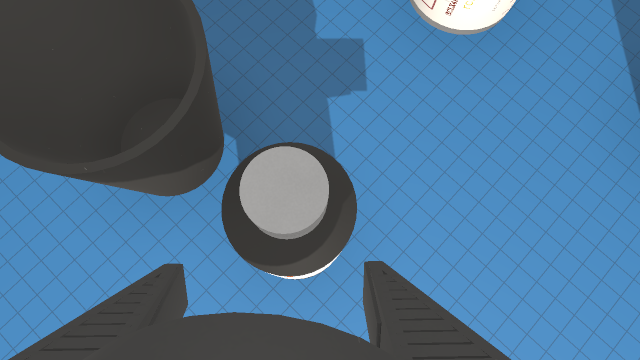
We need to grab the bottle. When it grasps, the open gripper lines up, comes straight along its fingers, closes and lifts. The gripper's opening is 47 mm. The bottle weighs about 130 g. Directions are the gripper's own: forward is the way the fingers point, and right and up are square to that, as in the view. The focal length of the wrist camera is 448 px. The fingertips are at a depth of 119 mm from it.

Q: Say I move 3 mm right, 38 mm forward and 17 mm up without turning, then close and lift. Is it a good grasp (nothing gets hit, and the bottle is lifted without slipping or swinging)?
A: Yes.

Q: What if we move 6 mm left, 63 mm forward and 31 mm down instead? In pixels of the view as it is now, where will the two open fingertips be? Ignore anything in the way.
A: (218, 260) and (330, 259)

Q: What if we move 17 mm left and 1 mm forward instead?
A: (120, 283) and (298, 281)

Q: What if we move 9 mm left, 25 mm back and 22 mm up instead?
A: (93, 264) and (335, 261)

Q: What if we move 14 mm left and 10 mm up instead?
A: (126, 250) and (311, 247)
